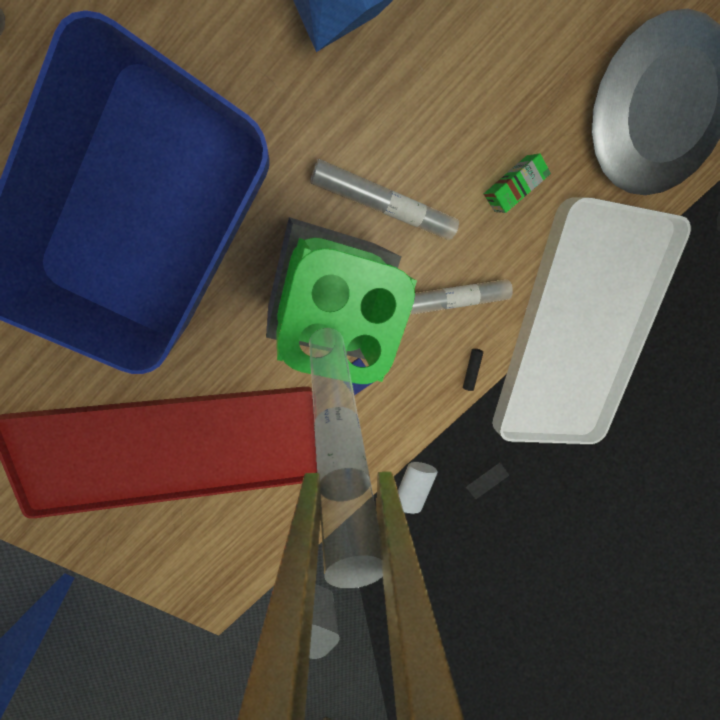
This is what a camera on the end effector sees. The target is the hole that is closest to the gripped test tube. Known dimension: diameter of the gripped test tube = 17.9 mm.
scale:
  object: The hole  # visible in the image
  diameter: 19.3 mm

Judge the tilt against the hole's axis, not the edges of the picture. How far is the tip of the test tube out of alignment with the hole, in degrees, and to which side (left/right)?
6 degrees, right
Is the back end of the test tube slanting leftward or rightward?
It slants leftward.
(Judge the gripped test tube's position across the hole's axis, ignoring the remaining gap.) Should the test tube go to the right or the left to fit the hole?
It should go to the left.
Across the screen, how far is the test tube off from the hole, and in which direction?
4.3 mm to the right
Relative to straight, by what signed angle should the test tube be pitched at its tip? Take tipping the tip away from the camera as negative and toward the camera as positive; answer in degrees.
-13°
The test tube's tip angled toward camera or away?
toward
